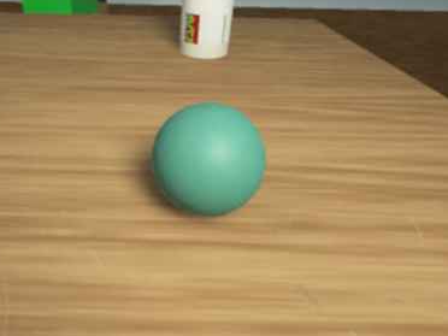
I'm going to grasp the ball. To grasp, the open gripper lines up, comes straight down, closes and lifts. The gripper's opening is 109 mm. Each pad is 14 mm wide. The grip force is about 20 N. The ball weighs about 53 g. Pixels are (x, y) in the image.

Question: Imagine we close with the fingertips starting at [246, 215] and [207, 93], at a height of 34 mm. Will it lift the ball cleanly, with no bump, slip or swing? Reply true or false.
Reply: true
